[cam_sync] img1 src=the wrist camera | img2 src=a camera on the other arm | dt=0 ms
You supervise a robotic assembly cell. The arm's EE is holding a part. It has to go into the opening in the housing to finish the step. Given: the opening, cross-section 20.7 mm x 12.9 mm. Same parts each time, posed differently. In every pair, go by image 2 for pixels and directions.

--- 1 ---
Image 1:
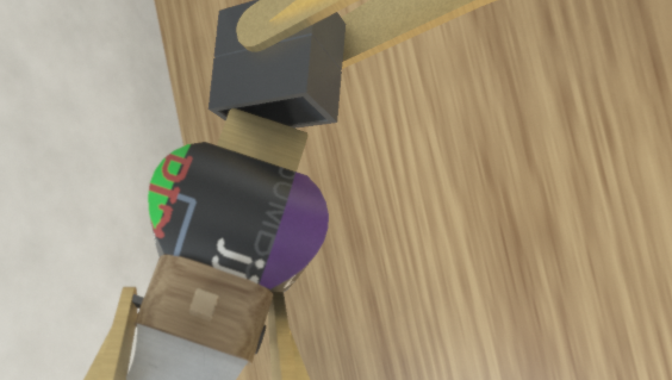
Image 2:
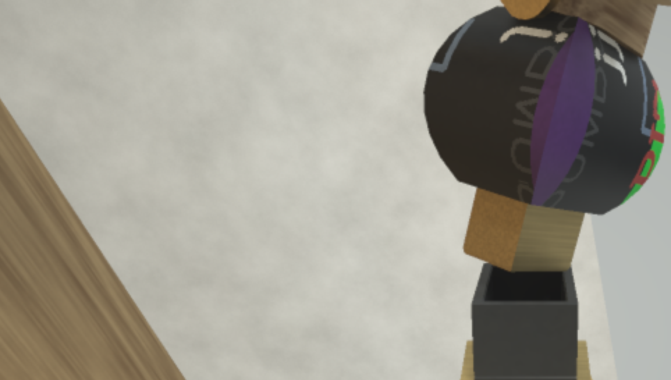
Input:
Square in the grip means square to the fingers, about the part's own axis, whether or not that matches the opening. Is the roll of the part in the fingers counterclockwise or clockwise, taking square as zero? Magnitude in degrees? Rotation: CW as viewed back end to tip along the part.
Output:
Clockwise, 1.8 degrees
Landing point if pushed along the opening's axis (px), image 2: [517, 278]

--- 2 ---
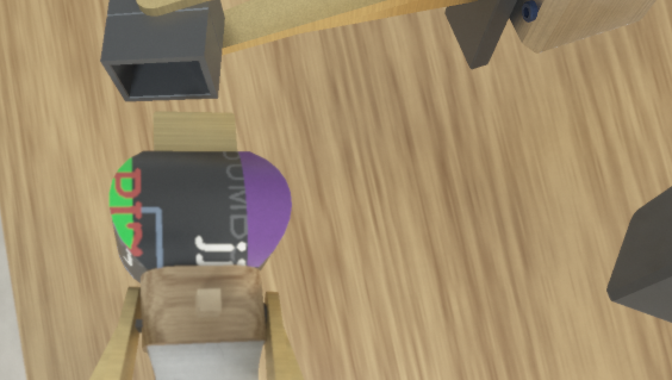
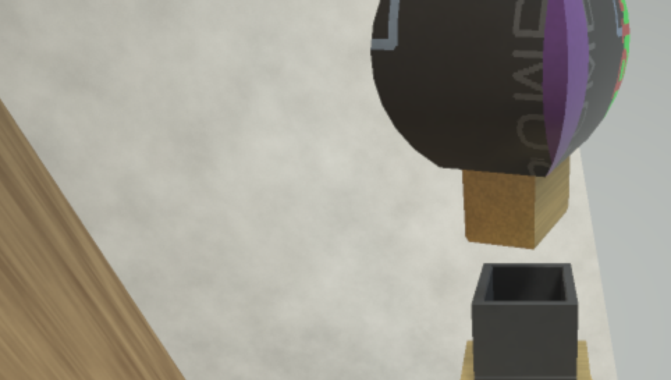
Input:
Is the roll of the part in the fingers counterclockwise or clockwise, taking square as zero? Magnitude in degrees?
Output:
Clockwise, 5.5 degrees
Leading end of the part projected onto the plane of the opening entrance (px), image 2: [521, 297]

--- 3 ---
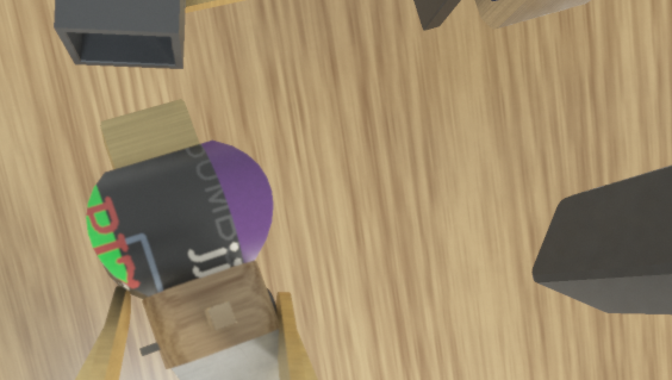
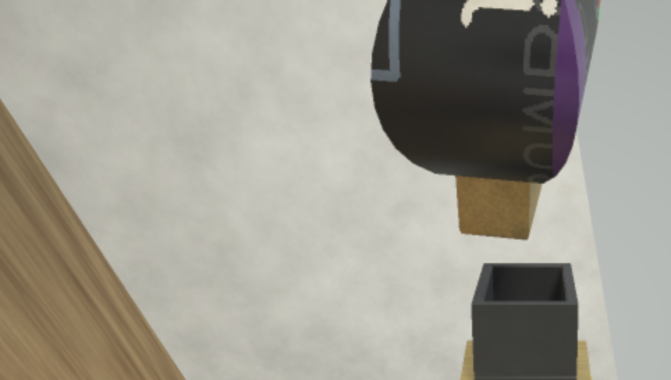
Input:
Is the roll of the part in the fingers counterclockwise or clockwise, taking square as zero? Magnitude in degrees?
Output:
Clockwise, 7.2 degrees
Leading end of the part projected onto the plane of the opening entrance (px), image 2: [506, 288]

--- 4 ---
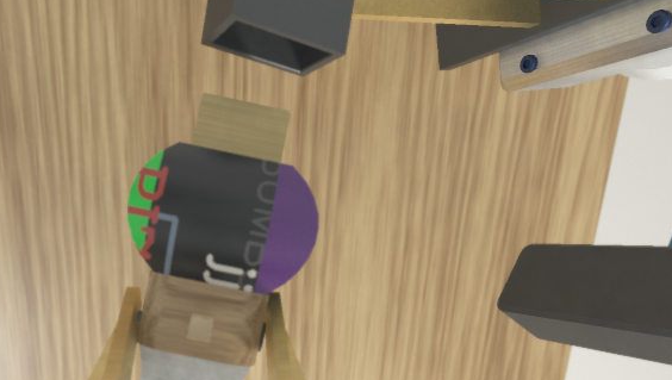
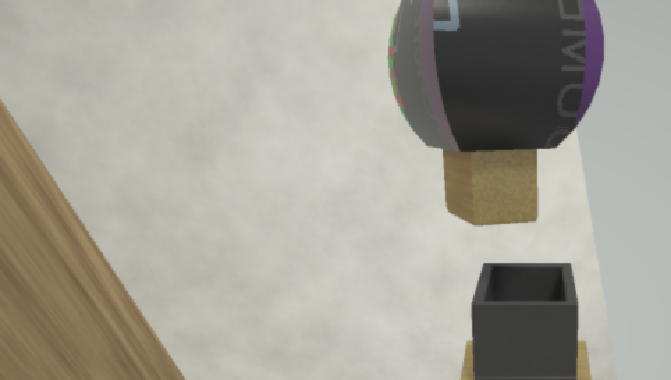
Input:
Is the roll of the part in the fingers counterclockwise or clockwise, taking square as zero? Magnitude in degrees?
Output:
Counterclockwise, 0.2 degrees
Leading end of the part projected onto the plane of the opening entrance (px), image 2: [491, 280]

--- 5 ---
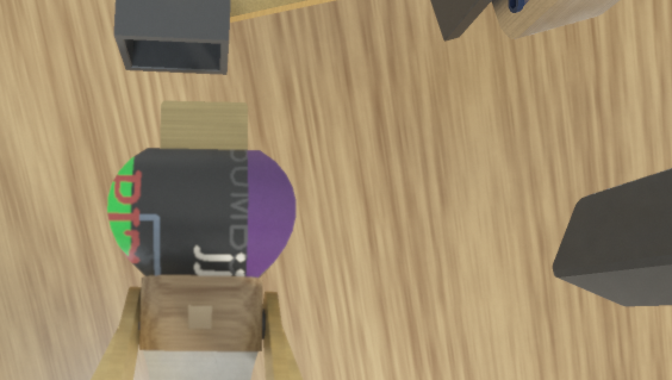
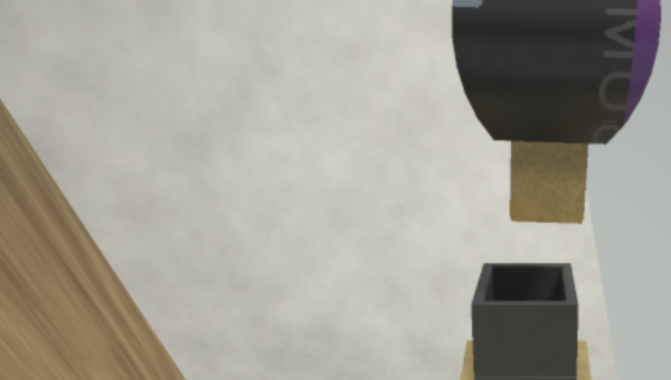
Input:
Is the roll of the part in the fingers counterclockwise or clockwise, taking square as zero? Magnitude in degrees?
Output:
0.0 degrees
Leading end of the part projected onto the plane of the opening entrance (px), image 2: [545, 295]
